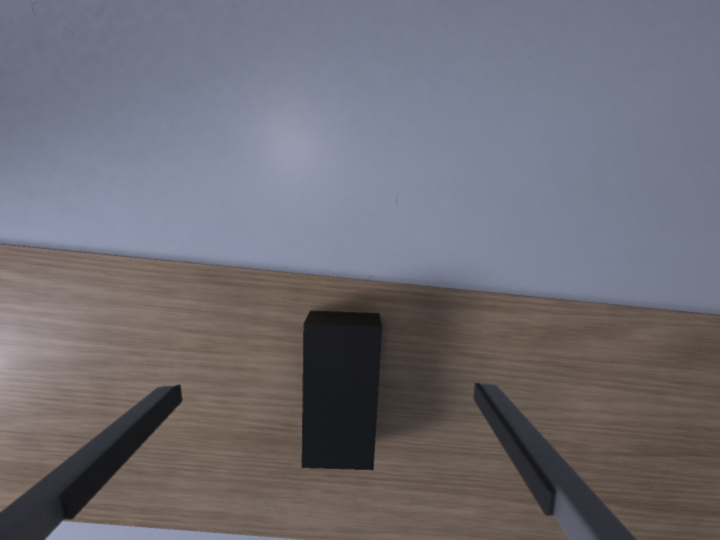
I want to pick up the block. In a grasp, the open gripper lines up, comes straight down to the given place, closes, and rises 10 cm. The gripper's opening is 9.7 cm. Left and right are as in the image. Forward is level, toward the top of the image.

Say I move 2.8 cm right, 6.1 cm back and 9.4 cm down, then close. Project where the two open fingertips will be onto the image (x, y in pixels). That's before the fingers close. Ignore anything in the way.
(313, 394) and (458, 393)

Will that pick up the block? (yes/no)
no
